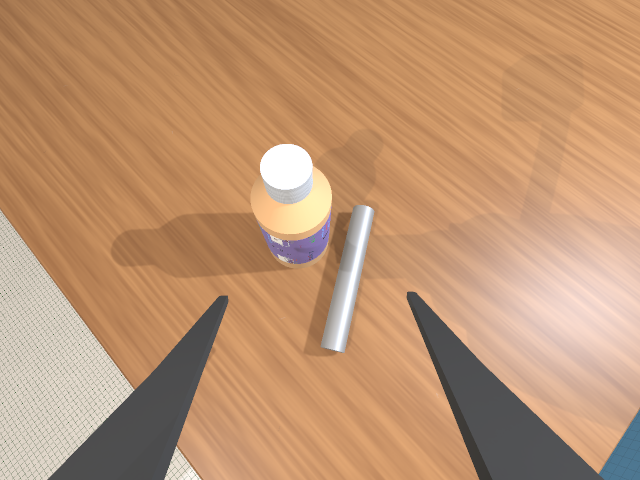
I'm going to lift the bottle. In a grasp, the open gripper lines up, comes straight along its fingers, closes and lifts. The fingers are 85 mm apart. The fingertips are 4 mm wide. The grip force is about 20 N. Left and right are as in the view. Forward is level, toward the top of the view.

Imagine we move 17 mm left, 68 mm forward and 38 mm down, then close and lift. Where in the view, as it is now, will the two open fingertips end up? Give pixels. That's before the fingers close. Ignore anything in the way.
(224, 203) and (356, 200)

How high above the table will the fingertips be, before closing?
77 mm

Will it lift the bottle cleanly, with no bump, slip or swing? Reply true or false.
true

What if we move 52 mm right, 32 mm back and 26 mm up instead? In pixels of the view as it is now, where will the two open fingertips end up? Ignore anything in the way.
(342, 372) and (569, 367)

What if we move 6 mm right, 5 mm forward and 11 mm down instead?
(246, 291) and (412, 288)

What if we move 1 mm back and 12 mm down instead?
(234, 303) and (401, 300)

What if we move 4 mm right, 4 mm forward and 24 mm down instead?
(246, 298) and (402, 295)

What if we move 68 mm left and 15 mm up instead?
(61, 291) and (258, 288)

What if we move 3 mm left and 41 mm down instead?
(240, 310) and (384, 307)

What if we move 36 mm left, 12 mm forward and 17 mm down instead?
(170, 280) and (330, 277)

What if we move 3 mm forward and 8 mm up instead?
(224, 287) and (410, 284)
